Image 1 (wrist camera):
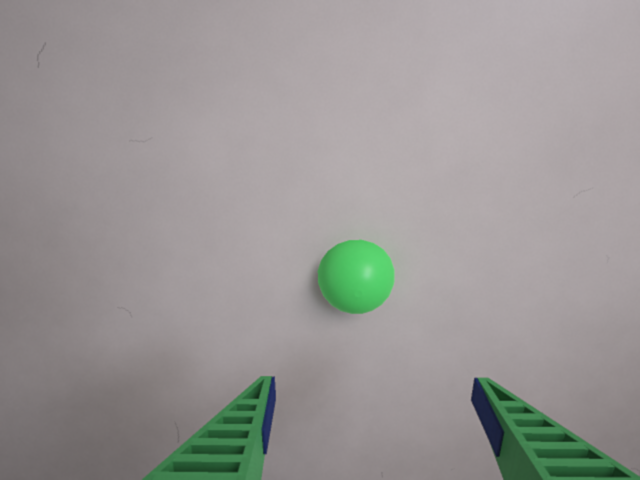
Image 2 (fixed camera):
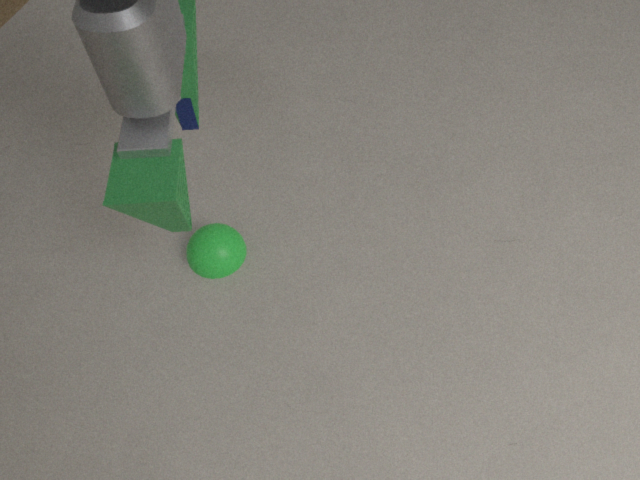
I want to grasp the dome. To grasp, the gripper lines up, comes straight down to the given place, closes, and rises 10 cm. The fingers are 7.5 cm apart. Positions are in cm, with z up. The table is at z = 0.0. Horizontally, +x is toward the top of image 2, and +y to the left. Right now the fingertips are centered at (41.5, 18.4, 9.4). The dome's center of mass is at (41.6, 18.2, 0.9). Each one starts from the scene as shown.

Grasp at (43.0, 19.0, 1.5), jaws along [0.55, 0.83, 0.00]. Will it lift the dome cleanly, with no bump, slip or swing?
No.

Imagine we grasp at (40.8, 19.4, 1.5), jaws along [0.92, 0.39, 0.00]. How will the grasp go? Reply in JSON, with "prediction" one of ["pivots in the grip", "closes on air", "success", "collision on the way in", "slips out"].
{"prediction": "slips out"}

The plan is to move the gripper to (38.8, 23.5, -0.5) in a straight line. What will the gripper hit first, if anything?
The table
